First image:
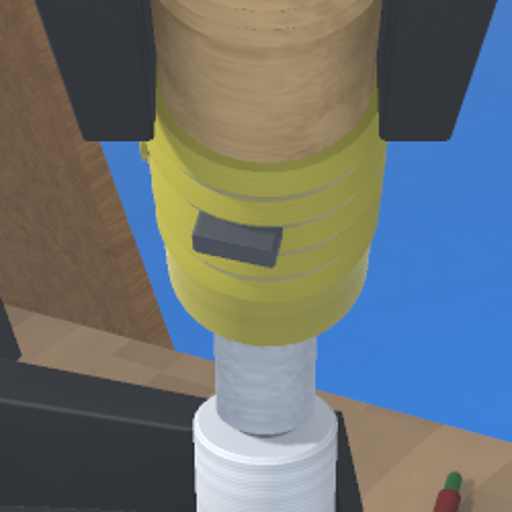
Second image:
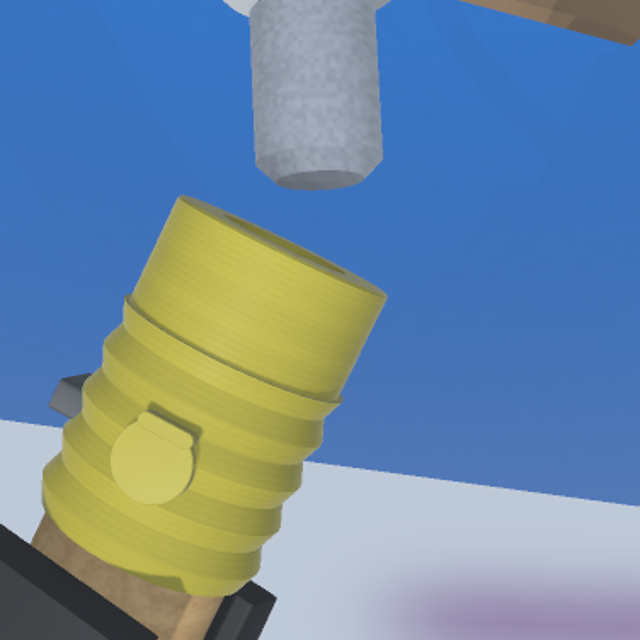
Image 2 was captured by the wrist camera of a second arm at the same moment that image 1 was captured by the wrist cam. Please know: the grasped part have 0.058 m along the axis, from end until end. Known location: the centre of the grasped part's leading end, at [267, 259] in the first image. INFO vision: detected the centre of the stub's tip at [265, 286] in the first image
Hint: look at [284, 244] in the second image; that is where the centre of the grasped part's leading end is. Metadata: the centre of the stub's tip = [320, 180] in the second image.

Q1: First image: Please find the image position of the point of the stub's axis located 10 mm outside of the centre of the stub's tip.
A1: [264, 208]

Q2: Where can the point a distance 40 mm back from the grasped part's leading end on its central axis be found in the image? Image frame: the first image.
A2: [266, 18]

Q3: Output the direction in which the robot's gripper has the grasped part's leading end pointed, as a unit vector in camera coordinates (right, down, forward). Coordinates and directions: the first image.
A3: [-0.01, 0.37, 0.93]

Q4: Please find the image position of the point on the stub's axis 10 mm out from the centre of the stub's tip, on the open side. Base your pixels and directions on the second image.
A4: [324, 282]

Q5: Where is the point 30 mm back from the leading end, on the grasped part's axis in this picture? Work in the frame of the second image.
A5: [154, 513]

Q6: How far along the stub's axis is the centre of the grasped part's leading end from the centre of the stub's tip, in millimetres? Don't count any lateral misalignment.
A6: 5.8 mm

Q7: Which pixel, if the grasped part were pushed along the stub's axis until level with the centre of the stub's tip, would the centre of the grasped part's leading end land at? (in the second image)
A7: [282, 186]

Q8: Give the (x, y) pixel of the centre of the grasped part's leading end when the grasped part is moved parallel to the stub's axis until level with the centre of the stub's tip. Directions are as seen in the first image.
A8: [267, 303]

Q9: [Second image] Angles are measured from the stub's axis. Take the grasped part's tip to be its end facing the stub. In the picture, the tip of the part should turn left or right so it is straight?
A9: left

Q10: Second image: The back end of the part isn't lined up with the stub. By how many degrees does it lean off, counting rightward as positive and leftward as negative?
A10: -28°

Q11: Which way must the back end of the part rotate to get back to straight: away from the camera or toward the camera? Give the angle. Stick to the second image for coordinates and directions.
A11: Toward the camera, 13°

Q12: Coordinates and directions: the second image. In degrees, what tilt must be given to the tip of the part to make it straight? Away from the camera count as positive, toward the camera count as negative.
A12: +13°

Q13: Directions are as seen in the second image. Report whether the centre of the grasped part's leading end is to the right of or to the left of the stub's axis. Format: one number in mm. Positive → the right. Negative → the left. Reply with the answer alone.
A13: -3.7

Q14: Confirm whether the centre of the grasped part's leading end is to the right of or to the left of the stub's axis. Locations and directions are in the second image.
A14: Left

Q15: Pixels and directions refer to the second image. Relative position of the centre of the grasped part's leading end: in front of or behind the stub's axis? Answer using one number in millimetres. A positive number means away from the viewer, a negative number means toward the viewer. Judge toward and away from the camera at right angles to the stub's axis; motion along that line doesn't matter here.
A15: +1.9
